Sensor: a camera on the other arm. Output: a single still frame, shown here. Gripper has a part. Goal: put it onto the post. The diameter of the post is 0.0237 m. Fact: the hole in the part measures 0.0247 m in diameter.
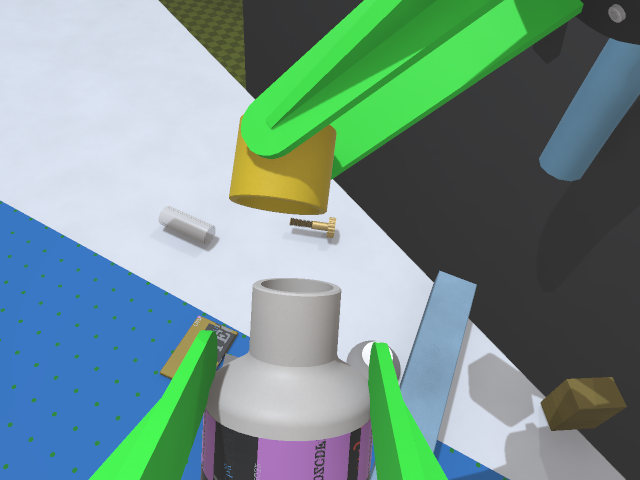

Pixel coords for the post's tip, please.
(297, 285)
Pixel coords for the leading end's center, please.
(278, 206)
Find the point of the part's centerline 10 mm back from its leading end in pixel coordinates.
(282, 172)
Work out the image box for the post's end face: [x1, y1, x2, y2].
[254, 277, 339, 294]
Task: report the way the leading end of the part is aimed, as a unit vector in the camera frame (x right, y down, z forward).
[-0.12, 0.99, -0.09]
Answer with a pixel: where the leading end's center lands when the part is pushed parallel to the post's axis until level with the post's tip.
(274, 275)
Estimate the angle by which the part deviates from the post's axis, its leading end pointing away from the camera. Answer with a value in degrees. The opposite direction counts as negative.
-9.6
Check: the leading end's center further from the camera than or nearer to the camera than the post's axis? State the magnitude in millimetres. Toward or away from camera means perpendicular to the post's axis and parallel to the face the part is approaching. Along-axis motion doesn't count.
Further, 15 mm
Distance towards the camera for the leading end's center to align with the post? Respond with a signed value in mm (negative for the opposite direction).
15
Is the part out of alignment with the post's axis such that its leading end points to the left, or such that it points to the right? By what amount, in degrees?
Left, 4.1 degrees
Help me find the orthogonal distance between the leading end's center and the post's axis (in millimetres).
16 mm
